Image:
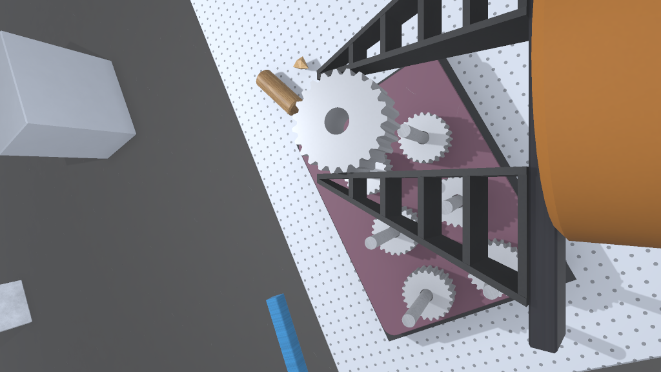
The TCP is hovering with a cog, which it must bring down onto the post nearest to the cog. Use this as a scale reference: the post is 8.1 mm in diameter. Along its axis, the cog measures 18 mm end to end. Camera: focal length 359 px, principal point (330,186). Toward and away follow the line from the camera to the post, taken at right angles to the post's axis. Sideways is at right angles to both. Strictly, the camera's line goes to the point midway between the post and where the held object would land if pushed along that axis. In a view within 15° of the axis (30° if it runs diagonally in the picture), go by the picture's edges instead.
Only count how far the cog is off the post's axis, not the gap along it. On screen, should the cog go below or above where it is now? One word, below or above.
above
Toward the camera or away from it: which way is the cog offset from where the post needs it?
Toward
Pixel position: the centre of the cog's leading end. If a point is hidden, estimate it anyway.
(354,128)
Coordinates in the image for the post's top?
(403,130)
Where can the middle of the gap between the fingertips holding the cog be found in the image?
(321,127)
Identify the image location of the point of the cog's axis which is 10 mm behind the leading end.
(345,124)
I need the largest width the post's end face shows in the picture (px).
14 px
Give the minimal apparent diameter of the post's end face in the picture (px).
13 px
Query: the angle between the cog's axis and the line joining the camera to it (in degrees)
23°
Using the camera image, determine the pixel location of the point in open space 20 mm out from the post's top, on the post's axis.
(393,126)
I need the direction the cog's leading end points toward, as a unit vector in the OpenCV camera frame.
[0.43, 0.00, 0.90]
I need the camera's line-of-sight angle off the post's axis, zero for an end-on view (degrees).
17°
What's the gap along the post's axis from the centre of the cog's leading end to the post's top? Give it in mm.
81.0 mm
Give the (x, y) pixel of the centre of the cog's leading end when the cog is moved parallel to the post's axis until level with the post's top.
(408,143)
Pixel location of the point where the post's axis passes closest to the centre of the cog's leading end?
(348,109)
